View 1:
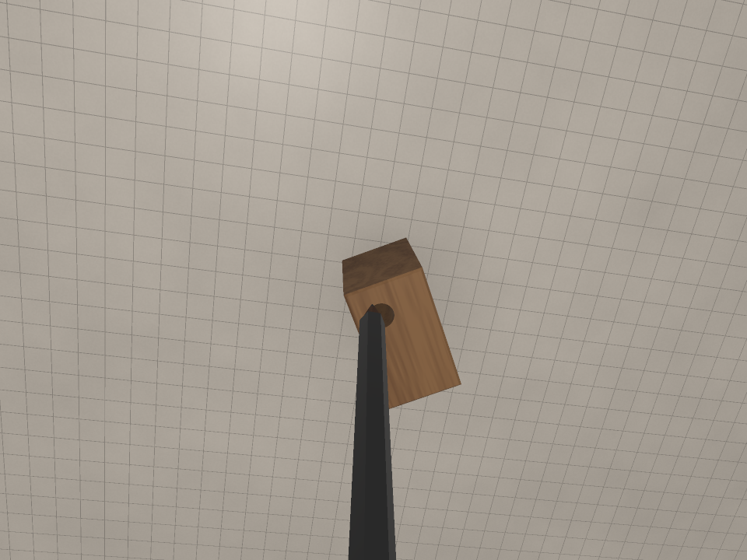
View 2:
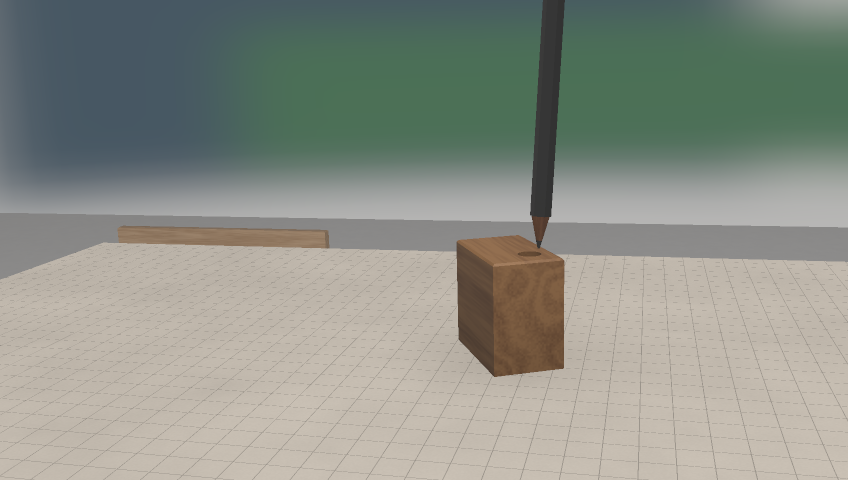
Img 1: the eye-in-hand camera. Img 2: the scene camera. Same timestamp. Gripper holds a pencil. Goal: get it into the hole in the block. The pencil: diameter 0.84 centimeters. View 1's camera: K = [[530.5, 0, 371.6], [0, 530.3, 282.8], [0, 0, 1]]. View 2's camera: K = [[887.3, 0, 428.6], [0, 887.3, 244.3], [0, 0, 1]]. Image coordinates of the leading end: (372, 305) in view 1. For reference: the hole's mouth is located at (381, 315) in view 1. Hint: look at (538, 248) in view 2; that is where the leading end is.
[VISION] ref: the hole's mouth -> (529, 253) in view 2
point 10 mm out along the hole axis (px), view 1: (383, 326)
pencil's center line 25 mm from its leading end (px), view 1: (372, 339)
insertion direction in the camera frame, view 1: [-0.06, -0.32, 0.95]
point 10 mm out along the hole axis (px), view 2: (529, 229)
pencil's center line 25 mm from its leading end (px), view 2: (542, 185)
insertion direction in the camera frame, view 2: [0.03, 0.98, 0.21]
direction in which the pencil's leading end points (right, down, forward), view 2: [-0.04, 0.99, 0.14]
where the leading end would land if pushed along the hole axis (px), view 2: (538, 256)
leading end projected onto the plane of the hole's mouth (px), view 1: (371, 301)
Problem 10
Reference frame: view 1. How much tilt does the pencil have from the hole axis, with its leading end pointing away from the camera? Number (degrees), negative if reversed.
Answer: -4
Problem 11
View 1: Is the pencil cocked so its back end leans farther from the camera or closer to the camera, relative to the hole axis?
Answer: farther
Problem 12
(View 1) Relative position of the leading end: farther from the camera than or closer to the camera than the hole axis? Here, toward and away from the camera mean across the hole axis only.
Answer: closer
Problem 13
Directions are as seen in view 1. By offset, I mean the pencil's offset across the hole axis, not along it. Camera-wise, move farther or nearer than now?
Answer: Farther
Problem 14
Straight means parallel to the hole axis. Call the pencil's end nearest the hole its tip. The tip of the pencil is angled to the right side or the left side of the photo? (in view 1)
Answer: It is angled to the right side.
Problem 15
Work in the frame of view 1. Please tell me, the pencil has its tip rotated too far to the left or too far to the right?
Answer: Too far to the right.
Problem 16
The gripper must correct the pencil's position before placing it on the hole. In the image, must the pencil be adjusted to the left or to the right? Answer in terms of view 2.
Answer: To the left
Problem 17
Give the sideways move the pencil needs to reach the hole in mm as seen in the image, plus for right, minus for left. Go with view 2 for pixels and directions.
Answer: -3.6 mm
